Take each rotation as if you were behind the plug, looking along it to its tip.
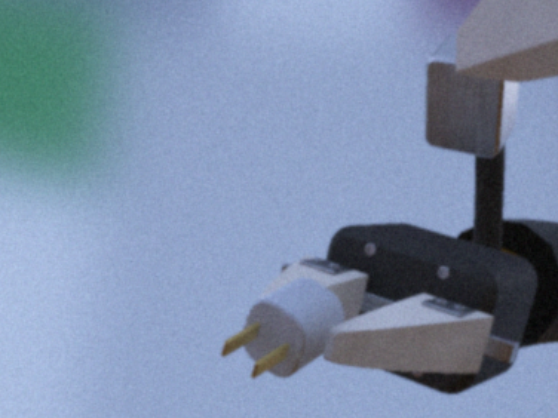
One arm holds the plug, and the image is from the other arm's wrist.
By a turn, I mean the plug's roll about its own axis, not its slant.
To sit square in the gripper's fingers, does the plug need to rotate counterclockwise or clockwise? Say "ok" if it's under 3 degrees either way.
Clockwise

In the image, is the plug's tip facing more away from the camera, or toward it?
Toward
